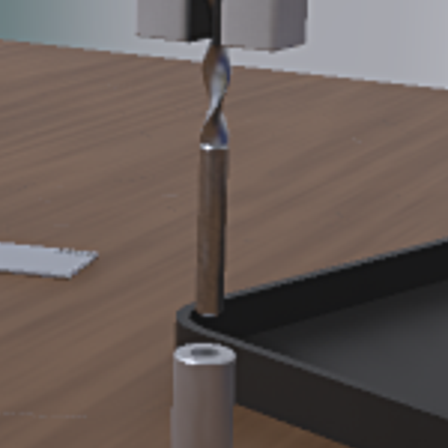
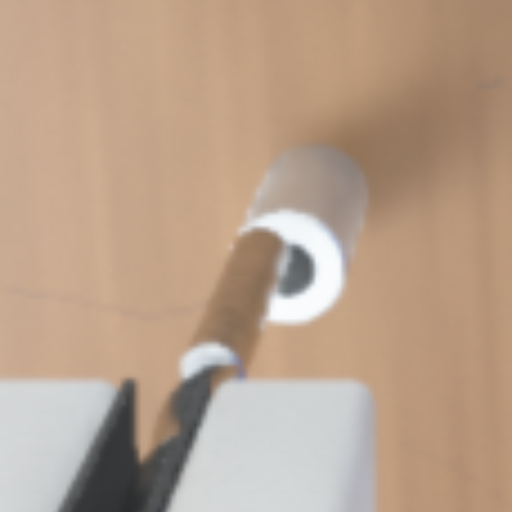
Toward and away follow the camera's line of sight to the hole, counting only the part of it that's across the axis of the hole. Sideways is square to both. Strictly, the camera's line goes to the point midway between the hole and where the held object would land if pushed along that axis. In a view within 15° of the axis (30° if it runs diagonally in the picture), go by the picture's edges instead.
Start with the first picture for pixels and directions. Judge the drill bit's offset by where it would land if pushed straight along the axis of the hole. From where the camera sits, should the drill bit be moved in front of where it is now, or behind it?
in front

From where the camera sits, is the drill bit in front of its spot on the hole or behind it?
behind

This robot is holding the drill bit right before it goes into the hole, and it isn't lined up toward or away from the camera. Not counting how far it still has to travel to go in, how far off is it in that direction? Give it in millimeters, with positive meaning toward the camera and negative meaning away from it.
-3.7 mm
